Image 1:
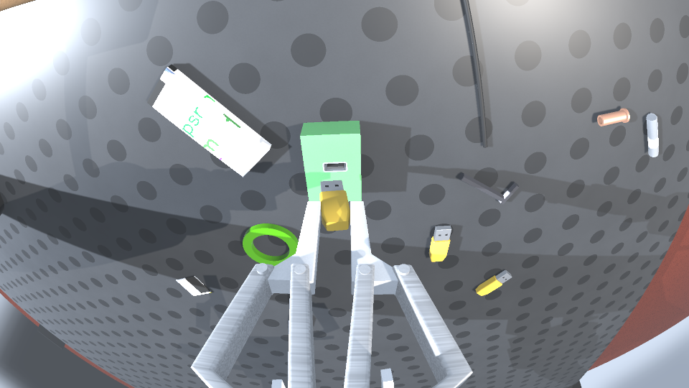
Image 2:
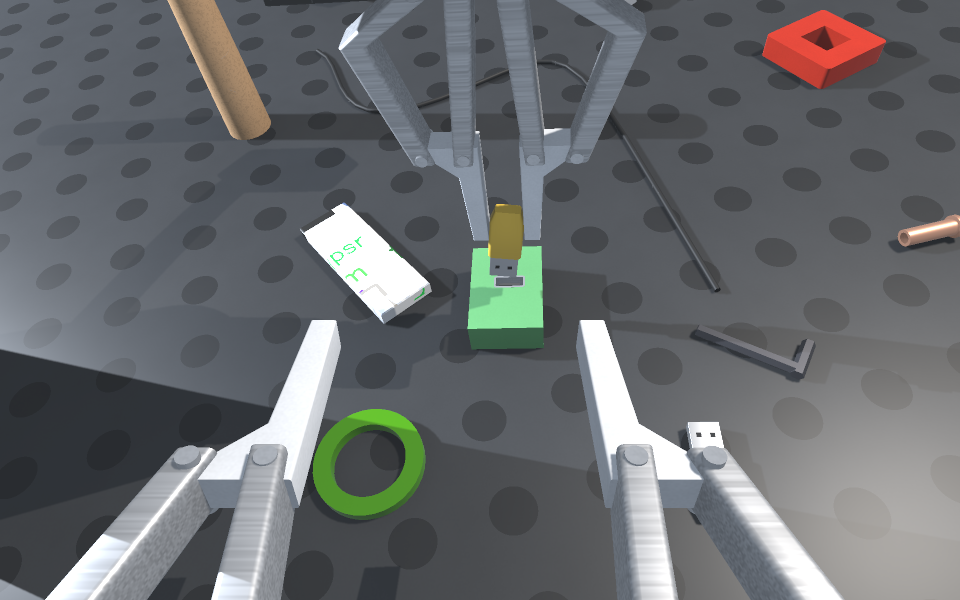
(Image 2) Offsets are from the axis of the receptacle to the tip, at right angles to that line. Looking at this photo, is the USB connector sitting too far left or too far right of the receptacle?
It's sitting too far left.
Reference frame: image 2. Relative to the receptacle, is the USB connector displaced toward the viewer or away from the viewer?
Toward the viewer
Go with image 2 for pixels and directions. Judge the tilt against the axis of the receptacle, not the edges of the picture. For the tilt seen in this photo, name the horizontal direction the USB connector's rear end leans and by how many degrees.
Right, 7°
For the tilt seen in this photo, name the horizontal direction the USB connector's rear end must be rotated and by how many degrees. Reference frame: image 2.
Left, 7°
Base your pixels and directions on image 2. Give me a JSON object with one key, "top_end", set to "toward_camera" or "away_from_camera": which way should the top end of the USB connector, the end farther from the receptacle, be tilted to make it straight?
{"top_end": "toward_camera"}
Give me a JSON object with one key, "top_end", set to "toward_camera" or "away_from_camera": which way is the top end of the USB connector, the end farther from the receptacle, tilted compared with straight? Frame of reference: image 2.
{"top_end": "away_from_camera"}
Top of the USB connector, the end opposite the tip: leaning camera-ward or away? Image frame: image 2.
Away
